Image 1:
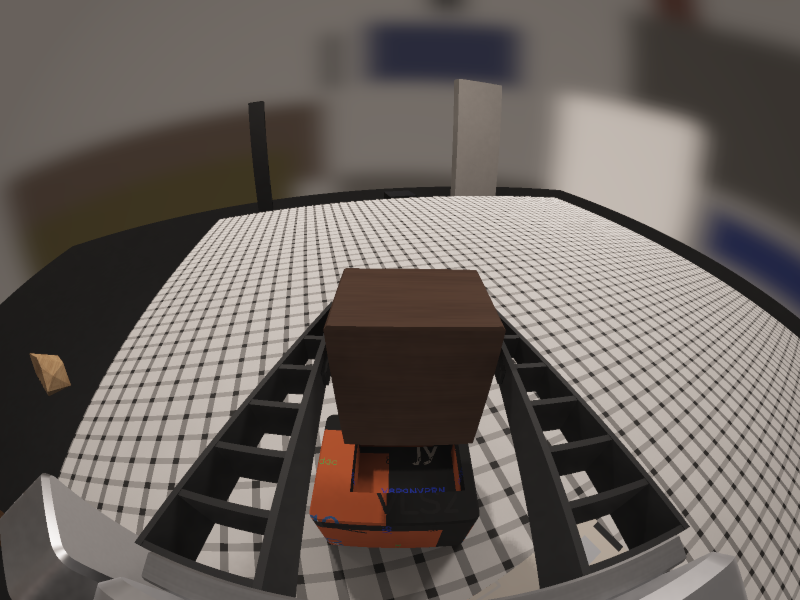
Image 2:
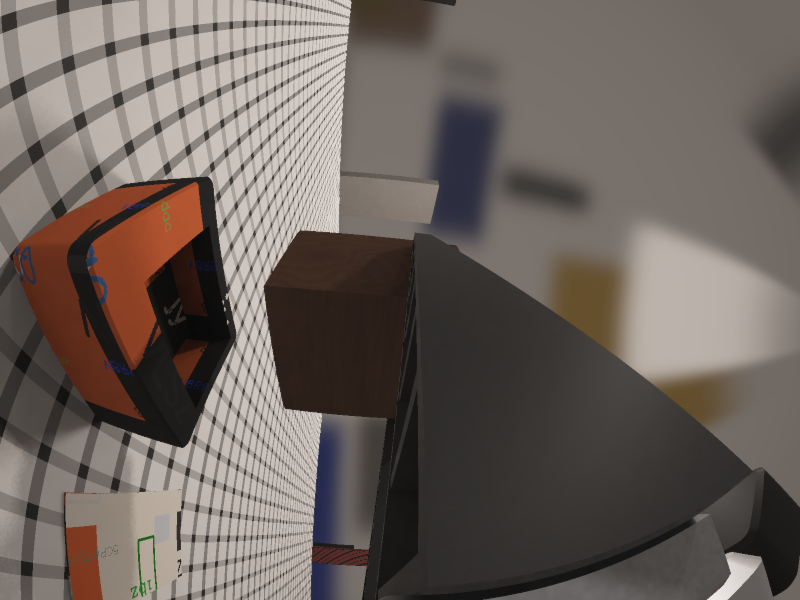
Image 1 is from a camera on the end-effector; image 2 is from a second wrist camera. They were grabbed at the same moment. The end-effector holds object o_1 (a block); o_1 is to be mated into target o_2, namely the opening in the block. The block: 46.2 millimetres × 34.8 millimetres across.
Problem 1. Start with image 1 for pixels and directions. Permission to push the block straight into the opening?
No. Shift the block 3 mm toward the camera. Then slide it straight in.
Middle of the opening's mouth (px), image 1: [407, 456]
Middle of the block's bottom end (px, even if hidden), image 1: [407, 409]
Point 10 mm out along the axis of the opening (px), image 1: [407, 445]
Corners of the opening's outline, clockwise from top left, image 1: [357, 424], [455, 423], [465, 490], [349, 491]
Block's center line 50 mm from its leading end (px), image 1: [413, 301]
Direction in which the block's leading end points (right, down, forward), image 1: [-0.01, 0.86, 0.51]
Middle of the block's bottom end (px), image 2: [287, 319]
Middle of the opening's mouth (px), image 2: [197, 317]
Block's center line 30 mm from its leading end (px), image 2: [382, 328]
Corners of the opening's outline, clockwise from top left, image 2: [144, 282], [209, 225], [231, 337], [195, 408]
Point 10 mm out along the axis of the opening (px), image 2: [222, 320]
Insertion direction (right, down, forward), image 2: [-0.99, -0.07, -0.10]
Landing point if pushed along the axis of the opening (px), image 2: [201, 311]
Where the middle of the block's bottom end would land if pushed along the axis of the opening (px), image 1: [406, 451]

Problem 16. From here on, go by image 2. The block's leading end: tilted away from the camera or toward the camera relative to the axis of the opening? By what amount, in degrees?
Toward, 0.1°
